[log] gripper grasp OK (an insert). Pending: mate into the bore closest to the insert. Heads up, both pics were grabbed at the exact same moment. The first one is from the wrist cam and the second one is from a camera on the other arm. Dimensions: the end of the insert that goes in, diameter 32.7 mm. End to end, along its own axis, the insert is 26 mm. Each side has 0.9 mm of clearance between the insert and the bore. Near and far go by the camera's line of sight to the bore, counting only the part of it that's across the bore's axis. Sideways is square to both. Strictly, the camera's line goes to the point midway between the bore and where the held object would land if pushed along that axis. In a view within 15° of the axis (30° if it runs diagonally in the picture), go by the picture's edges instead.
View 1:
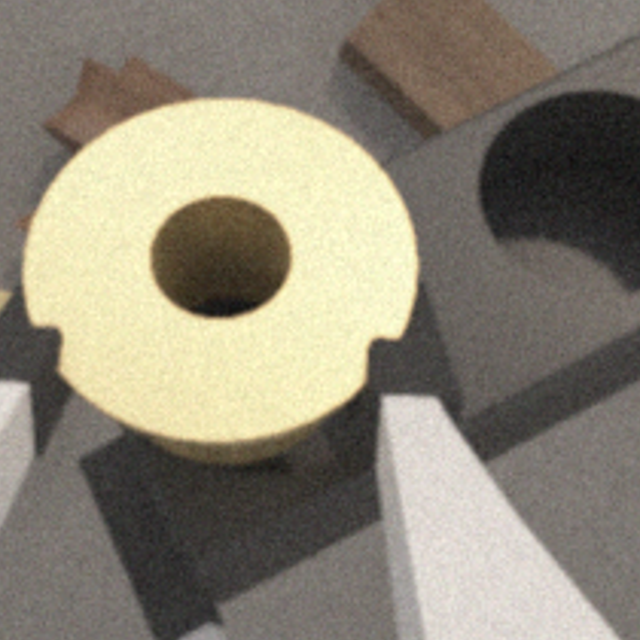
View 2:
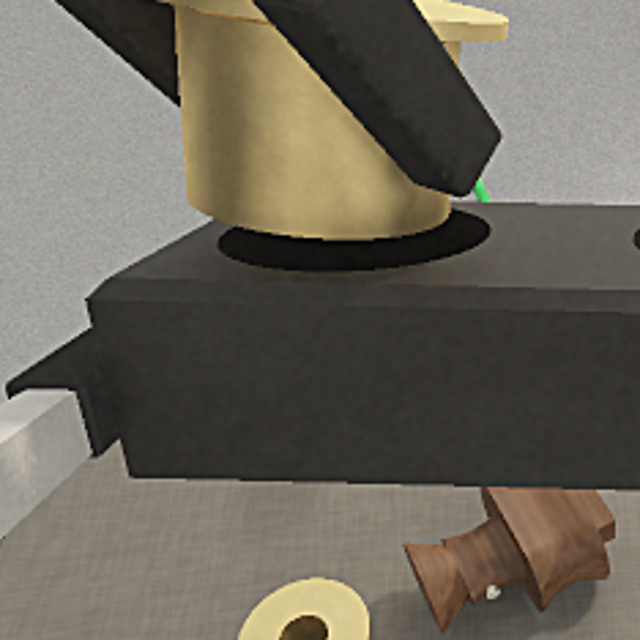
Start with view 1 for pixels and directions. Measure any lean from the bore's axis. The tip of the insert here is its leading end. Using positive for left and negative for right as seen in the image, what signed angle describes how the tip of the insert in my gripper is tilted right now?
7°
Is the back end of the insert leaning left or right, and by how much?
Right, 7°
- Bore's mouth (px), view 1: (272, 355)
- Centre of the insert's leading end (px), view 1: (229, 349)
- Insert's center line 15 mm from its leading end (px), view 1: (225, 298)
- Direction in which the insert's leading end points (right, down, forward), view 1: [-0.01, 0.43, 0.90]
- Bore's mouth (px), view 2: (359, 232)
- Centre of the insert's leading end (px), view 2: (324, 200)
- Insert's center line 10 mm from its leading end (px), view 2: (324, 123)
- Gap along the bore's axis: 3.7 mm
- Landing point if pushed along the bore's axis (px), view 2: (327, 227)
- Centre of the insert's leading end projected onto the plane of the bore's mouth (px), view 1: (233, 359)
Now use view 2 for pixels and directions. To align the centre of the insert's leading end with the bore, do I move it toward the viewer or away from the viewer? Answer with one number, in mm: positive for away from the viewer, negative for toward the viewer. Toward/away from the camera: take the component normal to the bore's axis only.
-3.7
